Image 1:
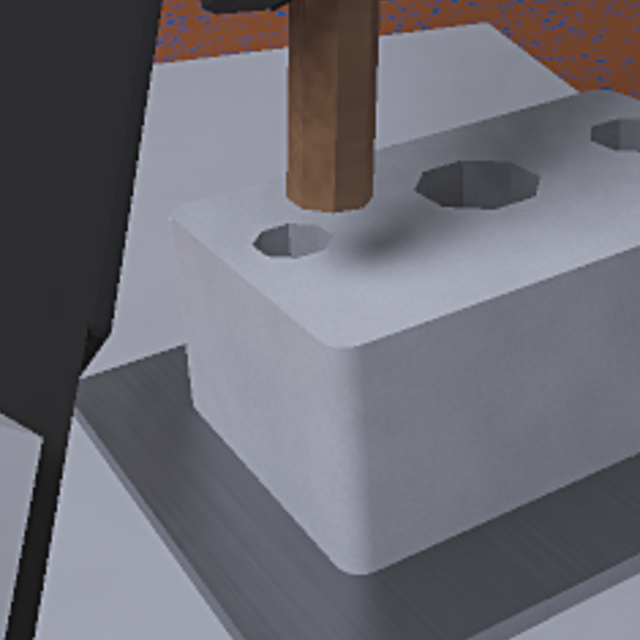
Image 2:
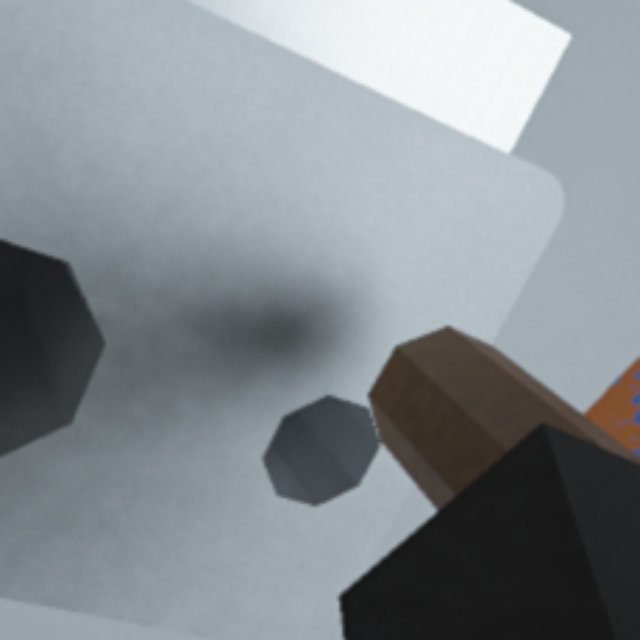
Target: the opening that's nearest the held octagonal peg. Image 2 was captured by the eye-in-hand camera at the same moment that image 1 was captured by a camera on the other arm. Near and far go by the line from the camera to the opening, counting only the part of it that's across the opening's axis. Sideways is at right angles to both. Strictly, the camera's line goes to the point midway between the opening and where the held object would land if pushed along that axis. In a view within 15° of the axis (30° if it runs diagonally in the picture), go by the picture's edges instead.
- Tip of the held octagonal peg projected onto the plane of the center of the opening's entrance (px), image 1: [334, 269]
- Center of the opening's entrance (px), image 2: [322, 452]
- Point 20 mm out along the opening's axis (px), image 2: [402, 549]
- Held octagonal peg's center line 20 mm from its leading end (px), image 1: [332, 82]
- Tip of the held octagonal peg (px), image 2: [436, 394]
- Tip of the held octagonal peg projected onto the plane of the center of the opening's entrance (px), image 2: [376, 342]
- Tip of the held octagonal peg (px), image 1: [329, 197]
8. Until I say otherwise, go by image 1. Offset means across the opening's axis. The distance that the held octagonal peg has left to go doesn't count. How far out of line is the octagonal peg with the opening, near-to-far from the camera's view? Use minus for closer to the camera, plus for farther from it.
-12.6 mm
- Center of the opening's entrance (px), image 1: [292, 240]
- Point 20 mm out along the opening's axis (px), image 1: [284, 137]
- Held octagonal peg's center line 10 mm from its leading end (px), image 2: [481, 437]
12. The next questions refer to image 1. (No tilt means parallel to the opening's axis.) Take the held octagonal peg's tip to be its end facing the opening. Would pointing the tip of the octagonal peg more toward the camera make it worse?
Yes
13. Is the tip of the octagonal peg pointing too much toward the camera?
Yes
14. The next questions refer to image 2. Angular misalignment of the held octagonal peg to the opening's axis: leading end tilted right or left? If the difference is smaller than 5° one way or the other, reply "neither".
neither
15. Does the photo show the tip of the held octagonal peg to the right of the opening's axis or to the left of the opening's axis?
Right
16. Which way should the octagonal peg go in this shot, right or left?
It should go left.
